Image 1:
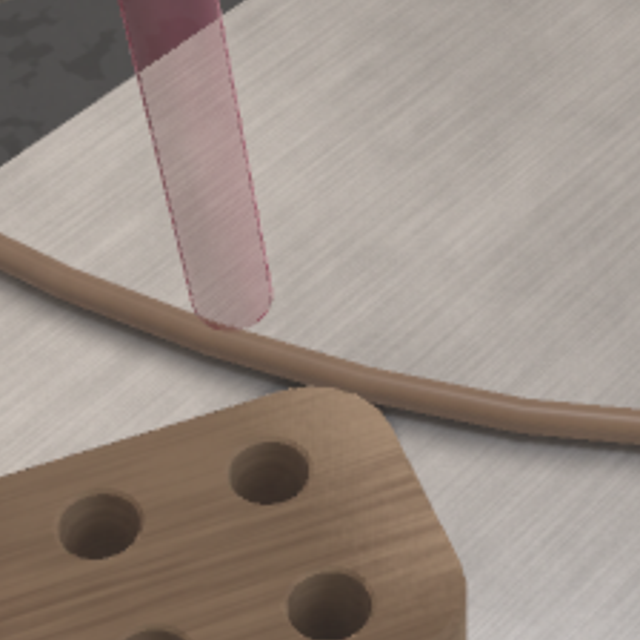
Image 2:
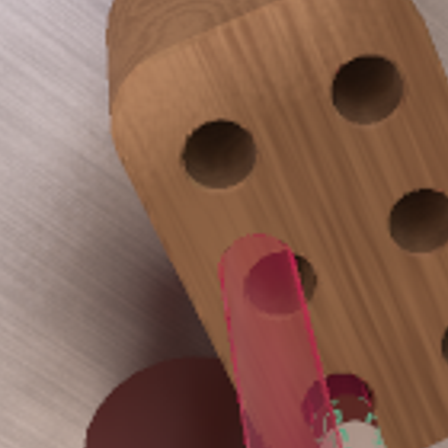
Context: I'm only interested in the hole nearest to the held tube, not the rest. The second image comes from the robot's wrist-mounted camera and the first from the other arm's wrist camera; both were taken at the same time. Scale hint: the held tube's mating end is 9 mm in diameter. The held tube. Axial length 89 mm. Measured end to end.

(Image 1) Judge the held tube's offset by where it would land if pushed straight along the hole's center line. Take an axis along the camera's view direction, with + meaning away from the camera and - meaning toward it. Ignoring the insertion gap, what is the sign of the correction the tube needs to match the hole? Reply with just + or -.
+
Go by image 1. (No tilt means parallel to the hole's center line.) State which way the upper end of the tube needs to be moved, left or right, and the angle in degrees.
Right, 3 degrees
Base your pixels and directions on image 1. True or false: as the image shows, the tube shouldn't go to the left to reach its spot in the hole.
True
